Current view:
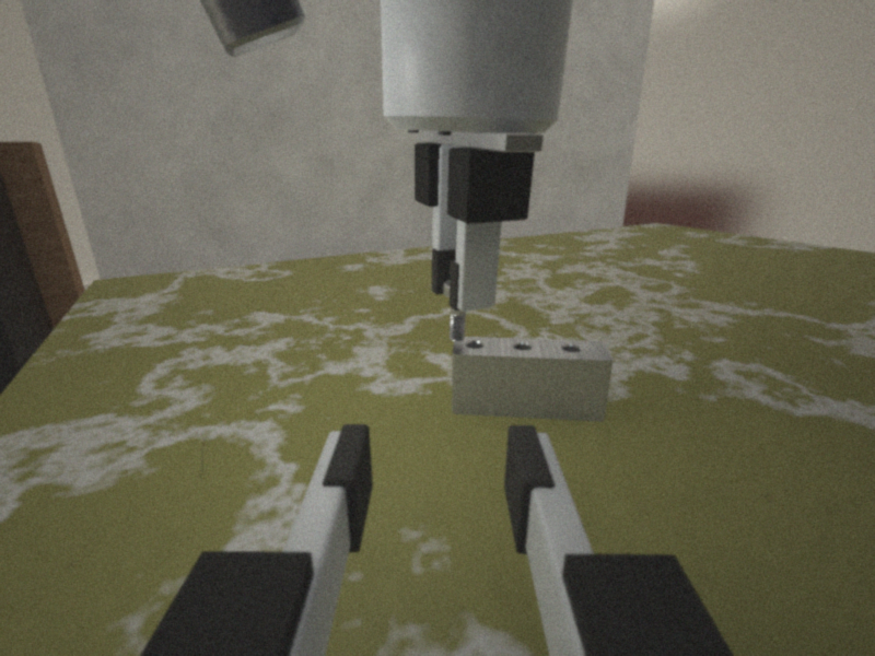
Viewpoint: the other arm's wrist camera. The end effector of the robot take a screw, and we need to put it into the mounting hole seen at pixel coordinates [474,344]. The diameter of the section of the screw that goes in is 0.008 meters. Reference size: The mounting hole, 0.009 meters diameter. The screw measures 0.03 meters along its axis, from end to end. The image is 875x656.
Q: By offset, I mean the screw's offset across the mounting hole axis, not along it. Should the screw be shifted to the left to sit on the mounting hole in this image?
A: No
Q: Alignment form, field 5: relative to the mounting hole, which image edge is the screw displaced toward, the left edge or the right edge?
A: Left edge
